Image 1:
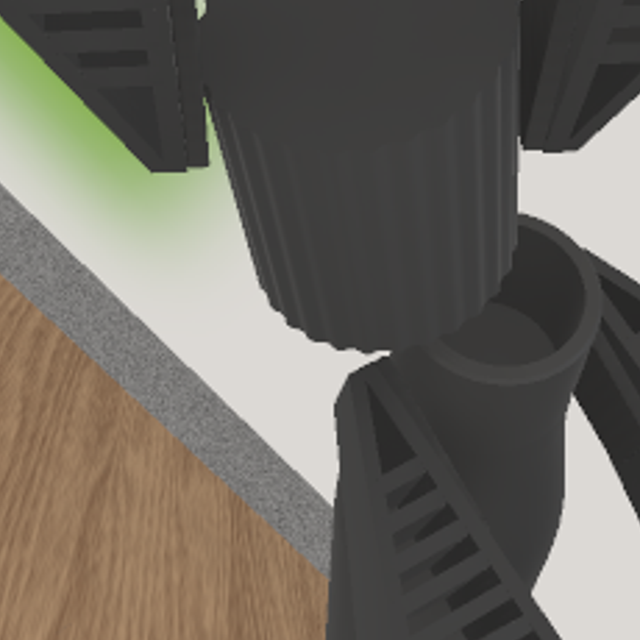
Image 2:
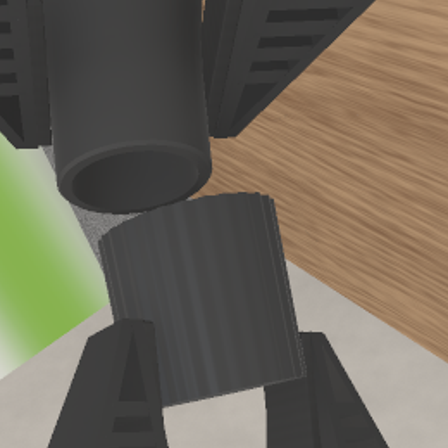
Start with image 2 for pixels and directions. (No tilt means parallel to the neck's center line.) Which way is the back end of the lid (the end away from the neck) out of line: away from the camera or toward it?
Away from the camera
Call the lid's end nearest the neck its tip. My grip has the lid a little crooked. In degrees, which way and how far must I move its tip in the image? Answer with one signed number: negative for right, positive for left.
-5.9°
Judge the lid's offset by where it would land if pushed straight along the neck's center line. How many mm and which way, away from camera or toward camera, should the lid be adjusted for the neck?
12.2 mm toward the camera.
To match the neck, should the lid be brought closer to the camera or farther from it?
Closer
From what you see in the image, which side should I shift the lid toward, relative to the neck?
The left
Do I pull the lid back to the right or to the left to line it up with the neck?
left
